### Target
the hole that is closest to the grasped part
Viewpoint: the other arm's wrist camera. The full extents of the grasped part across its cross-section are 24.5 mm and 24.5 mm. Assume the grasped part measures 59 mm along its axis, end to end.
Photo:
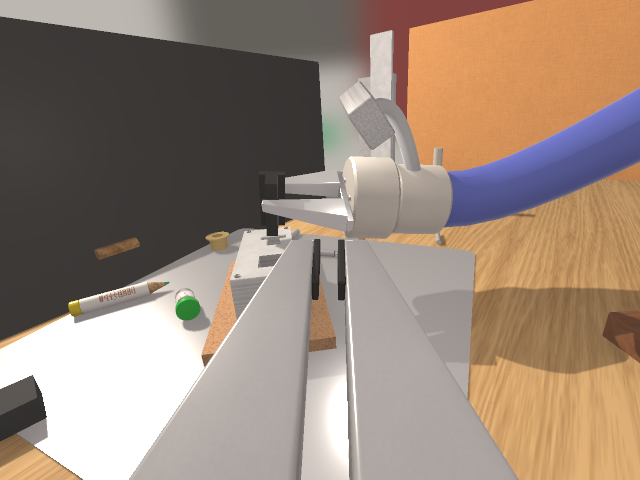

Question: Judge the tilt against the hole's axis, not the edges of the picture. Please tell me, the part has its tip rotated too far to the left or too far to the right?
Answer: Too far to the left.
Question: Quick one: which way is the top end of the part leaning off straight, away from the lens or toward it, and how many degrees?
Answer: Toward the lens, 19°
